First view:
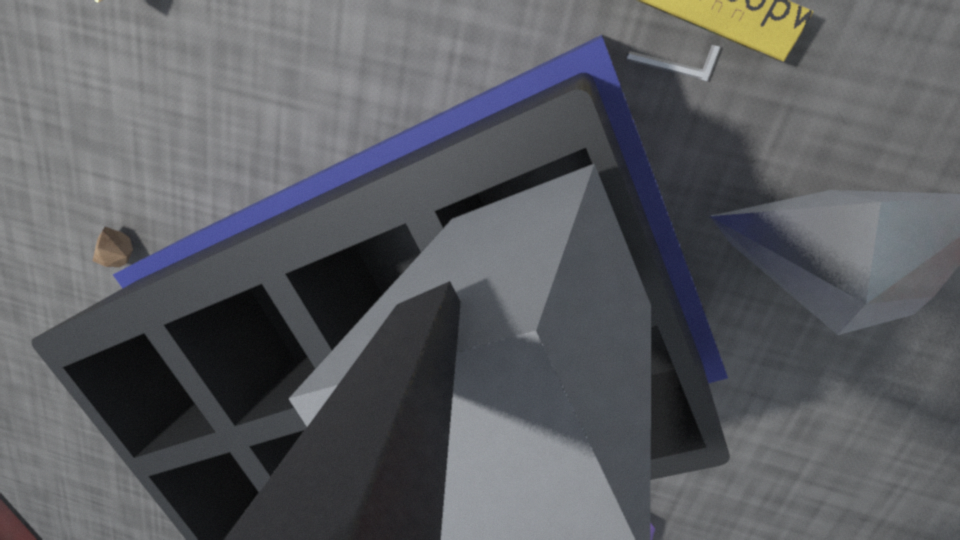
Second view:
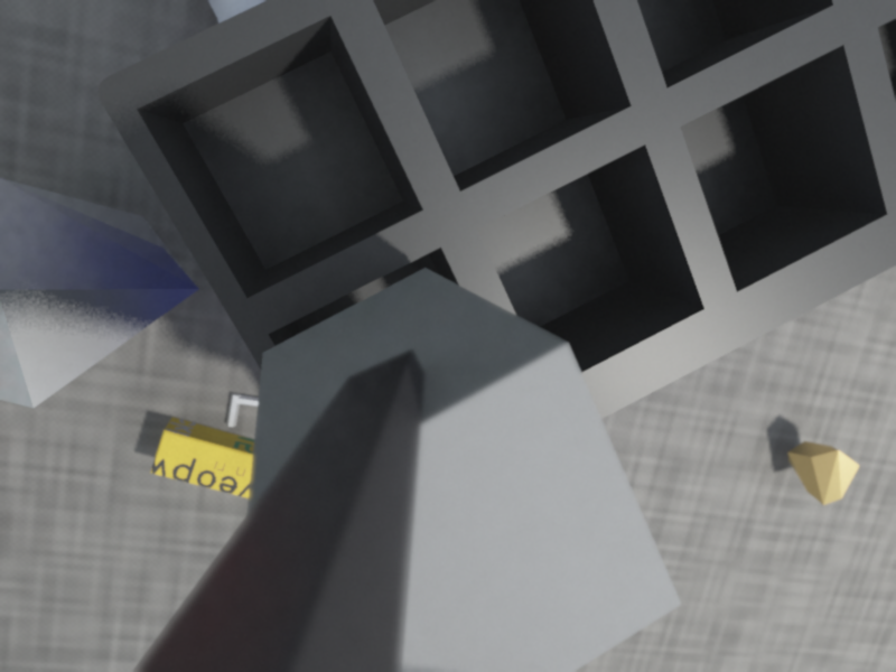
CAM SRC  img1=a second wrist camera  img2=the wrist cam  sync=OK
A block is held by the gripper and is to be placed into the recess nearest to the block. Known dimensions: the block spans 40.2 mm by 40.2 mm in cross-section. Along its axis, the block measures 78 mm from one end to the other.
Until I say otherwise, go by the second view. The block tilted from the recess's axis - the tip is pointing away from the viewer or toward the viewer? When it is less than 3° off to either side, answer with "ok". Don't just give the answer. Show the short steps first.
Tip at (386,385)
50 mm back along its center line: (434,472)
If it were straight, that would be at (411,483)
The difference has a component of 3.1 px toward the viewer
At about 5.73 px/mm, that's 3.1 / 5.73 = 0.5 mm
Its tail end leans asin(0.5 / 50) = 1° that way, so its tip points away from the viewer
Final answer: ok
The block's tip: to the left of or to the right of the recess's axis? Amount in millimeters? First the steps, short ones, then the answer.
Tip at (386,385), recess at (398,371)
Gap along the axis ≈ 7.3 mm
Pushed straight in, it lands at (383,376)
Its miss has a component of 14.9 px to the left
Scale that way ≈ 4.18 px/mm
Offset = 14.9 / 4.18 = 3.6 mm
Final answer: 3.6 mm left
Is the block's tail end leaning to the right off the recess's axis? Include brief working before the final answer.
Tip at (386,385)
50 mm back along its center line: (434,472)
If it were straight, that would be at (411,483)
The difference has a component of 25.2 px to the right
At about 6.33 px/mm, that's 25.2 / 6.33 = 4.0 mm
Its tail end leans asin(4.0 / 50) = 5° that way, so its tip points to the left
Final answer: yes
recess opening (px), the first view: (539,253)
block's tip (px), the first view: (549,261)
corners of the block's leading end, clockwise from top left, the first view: (452,219), (594,163), (651,305), (513,342)
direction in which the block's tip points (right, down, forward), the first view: [0.26, -0.42, 0.87]
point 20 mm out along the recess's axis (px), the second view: (407,399)
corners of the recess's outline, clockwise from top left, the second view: (267,334), (441,247), (516,406), (357,488)
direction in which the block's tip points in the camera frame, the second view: [-0.24, -0.21, 0.95]
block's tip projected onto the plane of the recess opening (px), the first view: (552,251)
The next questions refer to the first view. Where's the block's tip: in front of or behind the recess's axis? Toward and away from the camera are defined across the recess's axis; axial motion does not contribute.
in front
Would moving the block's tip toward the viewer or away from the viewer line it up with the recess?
away
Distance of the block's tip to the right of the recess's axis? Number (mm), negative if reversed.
+3.2
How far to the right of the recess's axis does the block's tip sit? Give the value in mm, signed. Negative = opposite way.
+3.2
